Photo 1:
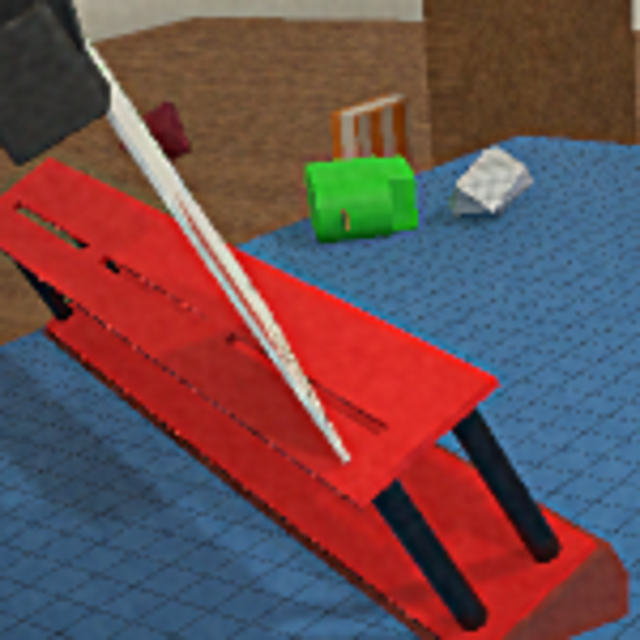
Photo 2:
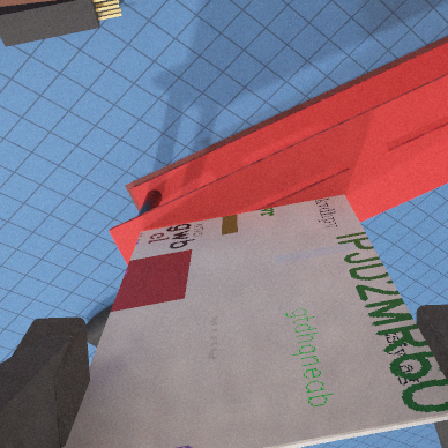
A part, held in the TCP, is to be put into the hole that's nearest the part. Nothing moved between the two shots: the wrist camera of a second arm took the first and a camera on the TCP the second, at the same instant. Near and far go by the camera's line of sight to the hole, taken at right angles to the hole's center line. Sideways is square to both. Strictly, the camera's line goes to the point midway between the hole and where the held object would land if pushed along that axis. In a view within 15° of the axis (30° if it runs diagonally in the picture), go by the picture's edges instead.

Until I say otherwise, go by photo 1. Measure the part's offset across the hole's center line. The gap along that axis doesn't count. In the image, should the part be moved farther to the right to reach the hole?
No
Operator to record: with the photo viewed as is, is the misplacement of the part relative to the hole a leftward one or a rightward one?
Rightward
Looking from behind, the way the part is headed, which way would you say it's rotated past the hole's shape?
Clockwise.
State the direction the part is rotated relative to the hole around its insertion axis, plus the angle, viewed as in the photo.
clockwise, 15°
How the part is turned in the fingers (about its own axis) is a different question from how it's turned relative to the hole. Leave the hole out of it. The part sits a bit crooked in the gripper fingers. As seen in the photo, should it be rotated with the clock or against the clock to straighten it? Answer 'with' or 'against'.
with
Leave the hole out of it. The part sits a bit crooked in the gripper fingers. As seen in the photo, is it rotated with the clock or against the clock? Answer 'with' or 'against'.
against
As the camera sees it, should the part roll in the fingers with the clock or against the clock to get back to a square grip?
with the clock
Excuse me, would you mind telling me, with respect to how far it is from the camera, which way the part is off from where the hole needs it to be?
Too near the camera
